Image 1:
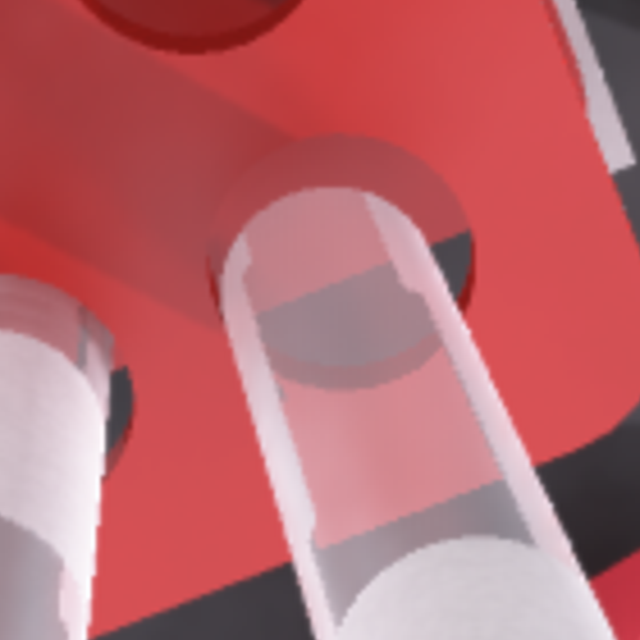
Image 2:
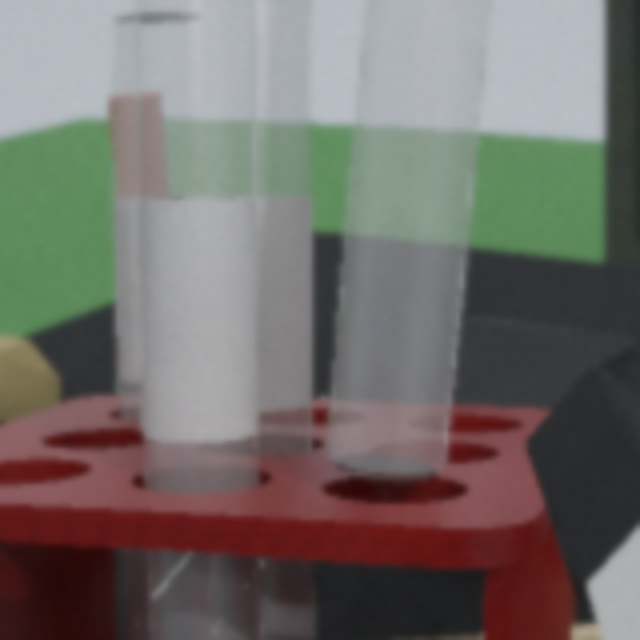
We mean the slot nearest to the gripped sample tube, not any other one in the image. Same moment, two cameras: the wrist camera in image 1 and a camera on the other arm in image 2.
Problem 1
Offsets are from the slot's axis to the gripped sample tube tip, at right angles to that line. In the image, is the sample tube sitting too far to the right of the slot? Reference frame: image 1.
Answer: No
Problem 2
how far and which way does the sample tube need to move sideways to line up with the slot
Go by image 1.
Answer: 1 mm right
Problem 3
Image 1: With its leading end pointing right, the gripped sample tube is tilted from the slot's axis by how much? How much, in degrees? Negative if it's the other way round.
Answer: -6
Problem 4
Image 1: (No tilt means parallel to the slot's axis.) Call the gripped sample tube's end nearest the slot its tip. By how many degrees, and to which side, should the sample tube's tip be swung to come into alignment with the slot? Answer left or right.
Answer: 6 degrees, right
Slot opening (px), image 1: [342, 264]
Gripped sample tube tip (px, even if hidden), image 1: [327, 286]
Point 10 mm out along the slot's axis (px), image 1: [347, 318]
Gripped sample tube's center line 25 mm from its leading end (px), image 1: [382, 432]
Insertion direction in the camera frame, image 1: [-0.11, -0.48, 0.87]
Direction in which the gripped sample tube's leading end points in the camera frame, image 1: [-0.21, -0.47, 0.86]
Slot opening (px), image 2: [395, 488]
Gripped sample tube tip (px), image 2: [385, 466]
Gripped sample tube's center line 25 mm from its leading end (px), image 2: [405, 252]
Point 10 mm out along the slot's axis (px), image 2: [396, 403]
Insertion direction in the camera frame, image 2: [0.00, 0.96, 0.28]
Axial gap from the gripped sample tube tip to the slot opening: 2 mm
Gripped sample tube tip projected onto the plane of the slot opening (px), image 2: [385, 488]
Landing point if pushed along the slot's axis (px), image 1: [326, 273]
